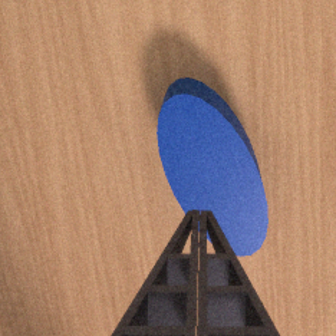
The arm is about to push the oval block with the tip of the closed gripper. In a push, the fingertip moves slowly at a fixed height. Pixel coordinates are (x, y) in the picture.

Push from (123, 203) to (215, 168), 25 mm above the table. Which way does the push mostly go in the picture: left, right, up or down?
right

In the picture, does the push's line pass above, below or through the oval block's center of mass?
Through it

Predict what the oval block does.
It slides along with almost no turn.
